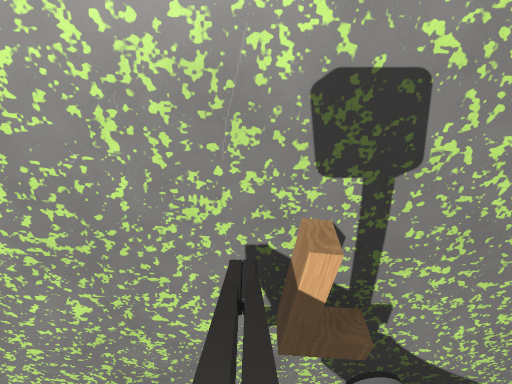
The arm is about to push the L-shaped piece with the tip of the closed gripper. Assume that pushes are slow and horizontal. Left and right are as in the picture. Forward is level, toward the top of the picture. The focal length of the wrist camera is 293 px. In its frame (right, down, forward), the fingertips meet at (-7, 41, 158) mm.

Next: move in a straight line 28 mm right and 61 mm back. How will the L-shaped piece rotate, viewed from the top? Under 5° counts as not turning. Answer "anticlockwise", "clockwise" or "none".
anticlockwise

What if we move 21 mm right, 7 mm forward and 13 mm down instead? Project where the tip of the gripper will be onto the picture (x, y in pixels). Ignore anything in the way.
(280, 241)

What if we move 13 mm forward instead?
(242, 249)

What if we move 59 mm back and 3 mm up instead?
(245, 334)

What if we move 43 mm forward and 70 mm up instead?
(230, 357)
